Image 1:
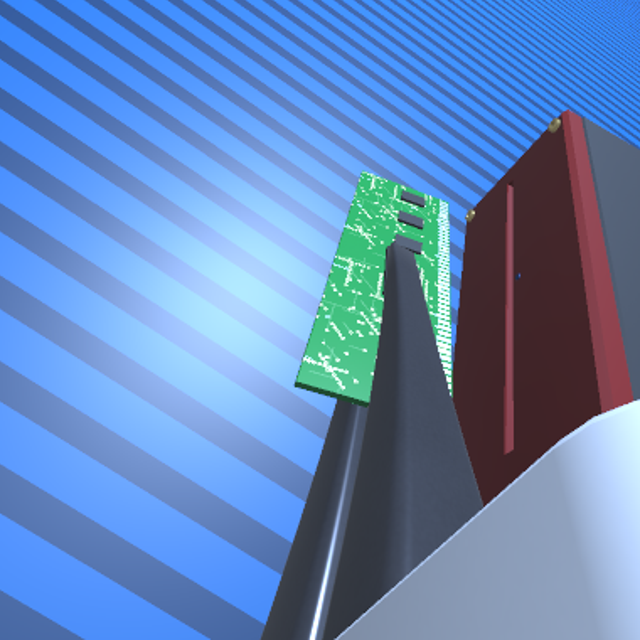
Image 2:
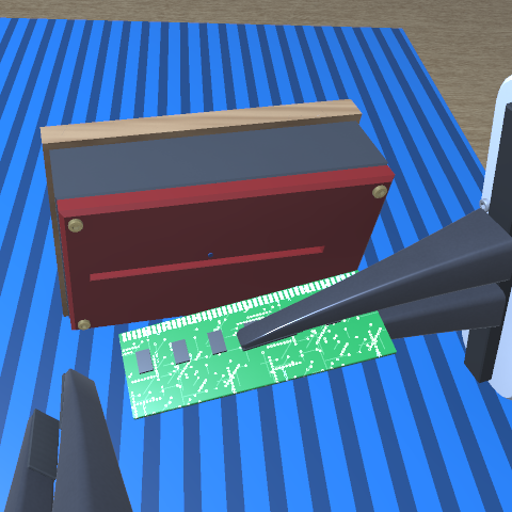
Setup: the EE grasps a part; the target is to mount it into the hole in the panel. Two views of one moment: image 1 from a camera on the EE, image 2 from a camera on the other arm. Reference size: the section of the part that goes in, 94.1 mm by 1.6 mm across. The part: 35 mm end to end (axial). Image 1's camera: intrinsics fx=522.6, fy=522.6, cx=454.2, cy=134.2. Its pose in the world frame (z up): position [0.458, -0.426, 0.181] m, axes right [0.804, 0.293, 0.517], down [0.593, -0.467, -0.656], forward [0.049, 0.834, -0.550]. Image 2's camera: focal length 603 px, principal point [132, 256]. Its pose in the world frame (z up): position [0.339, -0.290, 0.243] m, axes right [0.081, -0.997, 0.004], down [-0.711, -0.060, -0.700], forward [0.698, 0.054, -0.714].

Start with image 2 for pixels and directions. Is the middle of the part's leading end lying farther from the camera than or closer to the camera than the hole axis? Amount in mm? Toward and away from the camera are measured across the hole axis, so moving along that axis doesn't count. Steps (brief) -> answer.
Image 2: leading end at [236, 303], hole at [209, 263]
Image 1: leading end at [449, 285], hole at [509, 284]
Let g be the gap along the axis, d the offset away from image 2's camera, and s the offset to the right in image 2
s ≈ 4.4 mm
In image 2 it looks 18.0 mm out along the axis: 0.76 g + 0.66 d - 0.01 s = 18.0
In image 1 it looks 7.5 mm across the axis (down is positive): 0.88 d + 0.47 s = 7.5
Solving: g = 18.4 mm, d = 6.2 mm
Answer: 6.2 mm farther
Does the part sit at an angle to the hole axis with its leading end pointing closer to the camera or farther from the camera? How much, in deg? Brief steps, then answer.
If it were straight, the part would be seen about 53° from end-on
It's seen about 61° from end-on
Its rear end leans 61 - 53 = 8° farther from the camera, so its leading end points closer to the camera
Answer: 8° closer
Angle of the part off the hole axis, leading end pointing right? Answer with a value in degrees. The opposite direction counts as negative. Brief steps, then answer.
Leading end at [236, 303]
30 mm back along its center line: [258, 374]
If it were straight, that would be at [260, 368]
The difference has a component of 3.9 px left
At about 2.86 px/mm, that's 3.9 / 2.86 = 1.4 mm
Its rear end leans asin(1.4 / 30) = 3° that way, so its leading end points right
Answer: 3
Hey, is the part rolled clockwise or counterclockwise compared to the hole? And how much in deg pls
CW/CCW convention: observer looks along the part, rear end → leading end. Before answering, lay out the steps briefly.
Across its leading end, its midline runs from [124, 333] to [351, 272]
Matched to the hole, that would run from [121, 318] to [345, 289]
So it's rolled about 15° counterclockwise
Answer: 15° counterclockwise
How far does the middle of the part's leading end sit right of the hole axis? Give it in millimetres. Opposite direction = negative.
4.4
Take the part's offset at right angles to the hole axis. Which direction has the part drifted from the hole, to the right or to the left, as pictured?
It has drifted to the right.
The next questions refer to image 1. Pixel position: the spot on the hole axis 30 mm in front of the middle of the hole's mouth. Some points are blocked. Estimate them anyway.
[425, 245]
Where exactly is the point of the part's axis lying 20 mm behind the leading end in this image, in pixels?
[386, 263]
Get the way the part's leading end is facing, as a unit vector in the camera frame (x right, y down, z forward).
[0.91, 0.36, 0.17]
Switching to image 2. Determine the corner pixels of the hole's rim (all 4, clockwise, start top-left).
[92, 274], [321, 246], [319, 252], [92, 279]
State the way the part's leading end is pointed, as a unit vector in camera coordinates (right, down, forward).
[-0.16, -0.79, 0.58]
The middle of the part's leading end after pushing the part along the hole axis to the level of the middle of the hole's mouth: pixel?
[223, 268]
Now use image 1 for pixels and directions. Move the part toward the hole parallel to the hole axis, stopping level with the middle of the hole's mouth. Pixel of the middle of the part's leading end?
[501, 308]
